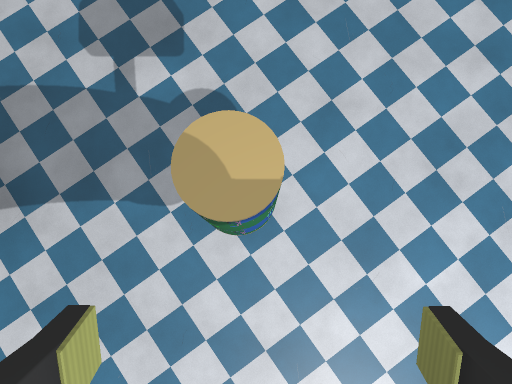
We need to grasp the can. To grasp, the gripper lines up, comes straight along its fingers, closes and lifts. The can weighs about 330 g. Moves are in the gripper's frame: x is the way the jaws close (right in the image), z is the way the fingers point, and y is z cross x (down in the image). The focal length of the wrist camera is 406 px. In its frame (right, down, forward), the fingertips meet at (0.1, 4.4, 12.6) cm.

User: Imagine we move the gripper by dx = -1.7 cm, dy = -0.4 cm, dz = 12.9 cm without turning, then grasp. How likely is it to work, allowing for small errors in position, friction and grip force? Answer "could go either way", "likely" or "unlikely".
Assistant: could go either way
